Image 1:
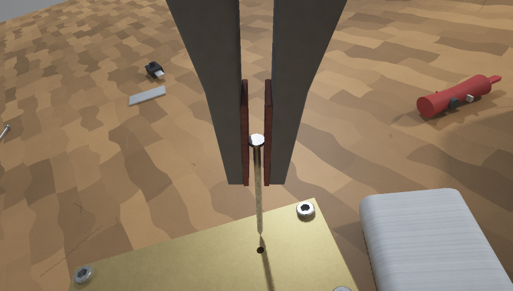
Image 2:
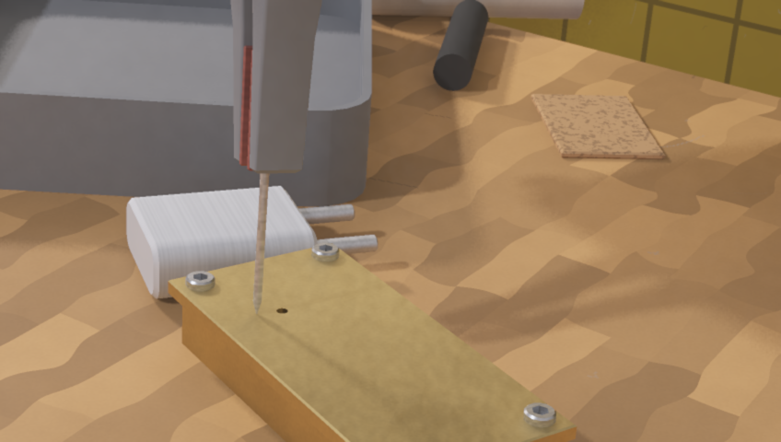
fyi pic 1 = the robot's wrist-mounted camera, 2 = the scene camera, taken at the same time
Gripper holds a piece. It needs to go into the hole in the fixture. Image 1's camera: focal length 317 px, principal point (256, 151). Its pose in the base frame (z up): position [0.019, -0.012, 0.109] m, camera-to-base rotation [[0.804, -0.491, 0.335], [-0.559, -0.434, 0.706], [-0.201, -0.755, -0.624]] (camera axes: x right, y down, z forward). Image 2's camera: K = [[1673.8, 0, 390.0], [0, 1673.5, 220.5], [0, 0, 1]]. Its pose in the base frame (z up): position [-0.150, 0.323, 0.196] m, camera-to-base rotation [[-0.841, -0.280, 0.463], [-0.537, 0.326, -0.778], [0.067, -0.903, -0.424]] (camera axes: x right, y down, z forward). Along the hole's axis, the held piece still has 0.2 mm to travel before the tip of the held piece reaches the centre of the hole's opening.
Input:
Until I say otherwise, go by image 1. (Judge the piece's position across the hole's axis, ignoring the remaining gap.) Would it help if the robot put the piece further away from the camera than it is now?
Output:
No

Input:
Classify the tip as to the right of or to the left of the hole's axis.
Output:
Right

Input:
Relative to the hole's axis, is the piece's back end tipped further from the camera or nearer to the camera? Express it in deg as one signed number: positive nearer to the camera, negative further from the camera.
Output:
7.2

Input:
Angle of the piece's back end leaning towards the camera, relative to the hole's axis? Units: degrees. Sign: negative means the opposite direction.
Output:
7.2
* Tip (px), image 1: (260, 234)
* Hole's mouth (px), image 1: (260, 250)
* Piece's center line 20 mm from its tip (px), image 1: (258, 200)
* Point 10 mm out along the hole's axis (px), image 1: (254, 232)
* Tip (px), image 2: (256, 313)
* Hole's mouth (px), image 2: (282, 310)
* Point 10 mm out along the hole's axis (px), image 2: (284, 271)
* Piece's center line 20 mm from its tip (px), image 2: (261, 227)
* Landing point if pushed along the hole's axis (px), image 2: (256, 314)
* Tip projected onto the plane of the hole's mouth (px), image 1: (260, 235)

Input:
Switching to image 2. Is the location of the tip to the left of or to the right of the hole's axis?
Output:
Left
